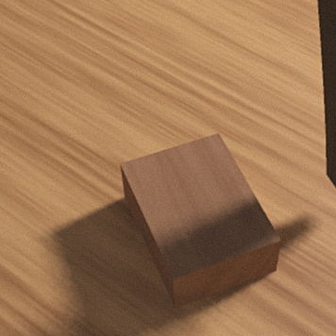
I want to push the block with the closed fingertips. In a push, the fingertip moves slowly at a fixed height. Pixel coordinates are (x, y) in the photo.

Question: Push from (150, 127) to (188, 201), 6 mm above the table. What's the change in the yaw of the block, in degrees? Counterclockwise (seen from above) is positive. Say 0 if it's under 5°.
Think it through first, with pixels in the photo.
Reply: In the photo, it goes mostly down.
The center of mass is at (197, 217). Projected to the push's height, it's at (197, 222).
The push's line passes through the center of mass.
Pushing down, through the center of mass, slides it with almost no turn.
Answer: 0
